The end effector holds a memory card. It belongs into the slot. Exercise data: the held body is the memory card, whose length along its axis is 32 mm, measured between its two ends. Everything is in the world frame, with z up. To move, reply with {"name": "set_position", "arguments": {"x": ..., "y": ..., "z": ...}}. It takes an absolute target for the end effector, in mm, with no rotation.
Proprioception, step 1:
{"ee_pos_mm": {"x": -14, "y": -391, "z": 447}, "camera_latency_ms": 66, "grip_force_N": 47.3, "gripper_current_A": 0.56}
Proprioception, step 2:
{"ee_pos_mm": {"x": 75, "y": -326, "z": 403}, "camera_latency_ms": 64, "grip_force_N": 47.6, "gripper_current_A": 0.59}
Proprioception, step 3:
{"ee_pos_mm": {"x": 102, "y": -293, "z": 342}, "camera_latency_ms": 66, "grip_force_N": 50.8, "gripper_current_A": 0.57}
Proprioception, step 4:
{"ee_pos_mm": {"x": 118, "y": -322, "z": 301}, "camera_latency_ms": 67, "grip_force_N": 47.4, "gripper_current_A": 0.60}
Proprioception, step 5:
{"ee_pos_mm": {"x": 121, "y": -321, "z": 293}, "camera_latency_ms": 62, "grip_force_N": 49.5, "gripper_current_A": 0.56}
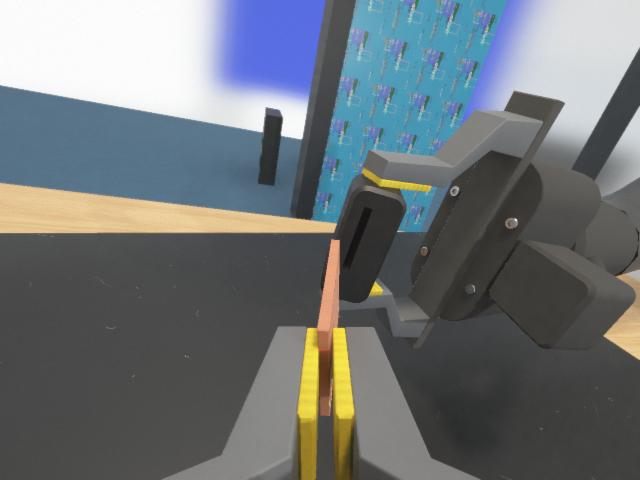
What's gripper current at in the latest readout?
0.56 A

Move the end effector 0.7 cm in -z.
{"name": "set_position", "arguments": {"x": 121, "y": -321, "z": 286}}
